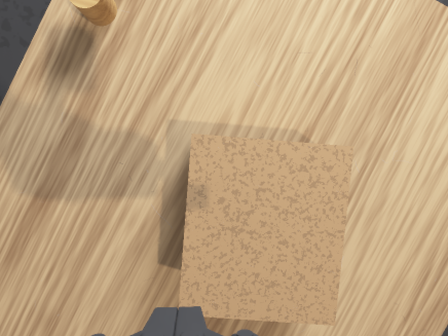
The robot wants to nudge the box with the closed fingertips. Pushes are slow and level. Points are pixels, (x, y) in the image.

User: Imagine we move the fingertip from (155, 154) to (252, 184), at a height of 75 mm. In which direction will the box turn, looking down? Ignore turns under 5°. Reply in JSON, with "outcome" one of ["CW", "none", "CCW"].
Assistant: {"outcome": "CW"}
